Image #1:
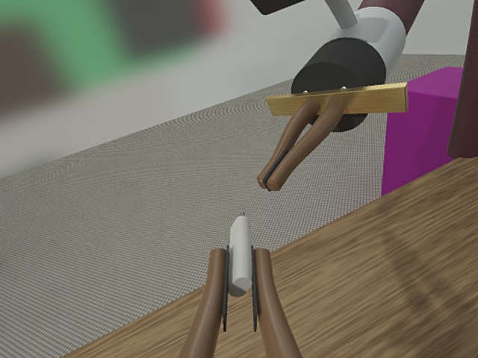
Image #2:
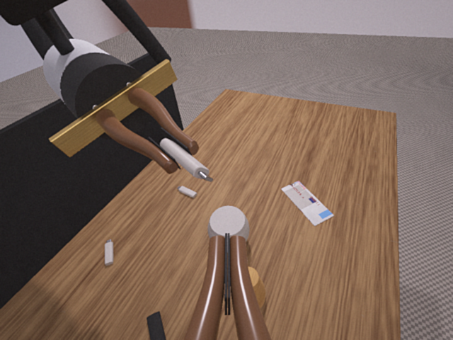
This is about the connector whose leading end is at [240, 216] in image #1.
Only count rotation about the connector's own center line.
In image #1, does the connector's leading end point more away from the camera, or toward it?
away

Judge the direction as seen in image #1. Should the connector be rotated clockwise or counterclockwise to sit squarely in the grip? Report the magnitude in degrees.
counterclockwise, 26 degrees

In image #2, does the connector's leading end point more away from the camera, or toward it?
toward
